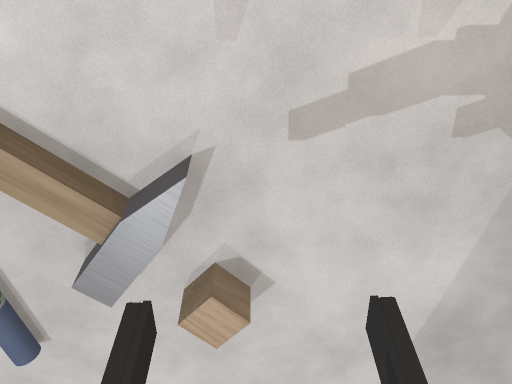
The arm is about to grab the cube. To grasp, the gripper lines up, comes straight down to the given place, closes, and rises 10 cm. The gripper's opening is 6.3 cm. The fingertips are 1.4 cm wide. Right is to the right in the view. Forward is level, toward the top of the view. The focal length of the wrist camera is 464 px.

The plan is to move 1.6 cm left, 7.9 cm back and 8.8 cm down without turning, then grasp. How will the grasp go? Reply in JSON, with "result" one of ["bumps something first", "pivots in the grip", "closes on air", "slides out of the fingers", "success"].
{"result": "success"}
